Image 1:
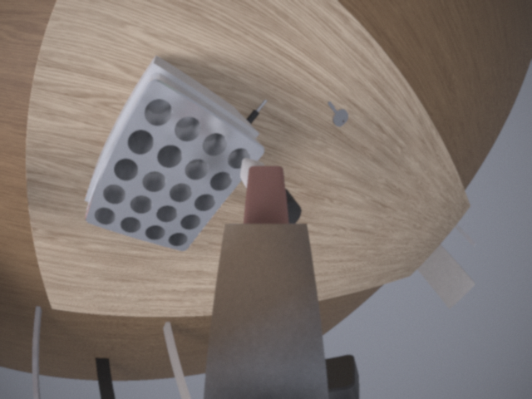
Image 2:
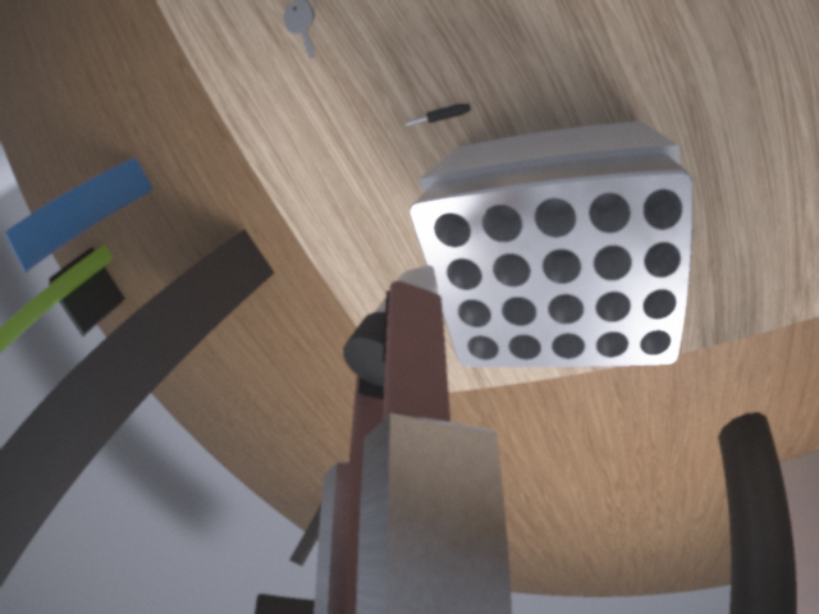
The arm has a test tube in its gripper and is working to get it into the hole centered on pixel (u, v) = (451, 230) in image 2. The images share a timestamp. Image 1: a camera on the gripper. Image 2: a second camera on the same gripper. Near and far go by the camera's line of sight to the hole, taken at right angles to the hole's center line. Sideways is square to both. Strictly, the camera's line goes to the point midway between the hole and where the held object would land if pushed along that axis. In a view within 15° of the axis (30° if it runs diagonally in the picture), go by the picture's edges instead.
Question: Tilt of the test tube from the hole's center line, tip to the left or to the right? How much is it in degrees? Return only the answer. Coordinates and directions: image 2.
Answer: 0°
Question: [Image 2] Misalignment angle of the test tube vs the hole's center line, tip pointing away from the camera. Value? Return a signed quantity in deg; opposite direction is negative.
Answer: 0
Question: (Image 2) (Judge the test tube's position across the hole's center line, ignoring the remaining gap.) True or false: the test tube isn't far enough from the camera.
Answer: False
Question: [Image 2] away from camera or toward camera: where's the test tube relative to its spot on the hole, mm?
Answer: away from camera, 10.0 mm
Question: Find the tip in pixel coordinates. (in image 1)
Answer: [245, 160]
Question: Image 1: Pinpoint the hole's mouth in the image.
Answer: [239, 158]
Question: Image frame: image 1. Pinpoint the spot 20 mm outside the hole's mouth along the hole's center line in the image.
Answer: [247, 172]
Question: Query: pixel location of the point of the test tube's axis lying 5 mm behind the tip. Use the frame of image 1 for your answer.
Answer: [247, 164]
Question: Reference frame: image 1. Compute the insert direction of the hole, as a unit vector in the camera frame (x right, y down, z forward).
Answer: [-0.39, -0.61, 0.69]
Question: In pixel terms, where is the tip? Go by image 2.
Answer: [430, 268]
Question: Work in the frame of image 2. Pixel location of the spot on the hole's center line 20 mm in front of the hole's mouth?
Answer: [438, 250]
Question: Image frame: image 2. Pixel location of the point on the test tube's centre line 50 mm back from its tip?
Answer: [380, 348]
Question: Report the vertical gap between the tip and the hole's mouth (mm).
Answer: 20.0 mm
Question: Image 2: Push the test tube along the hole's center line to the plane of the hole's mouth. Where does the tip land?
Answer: [443, 247]
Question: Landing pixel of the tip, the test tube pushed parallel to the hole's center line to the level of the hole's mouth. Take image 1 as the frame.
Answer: [236, 147]
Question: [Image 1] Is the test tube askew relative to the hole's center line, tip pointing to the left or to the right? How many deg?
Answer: 0°
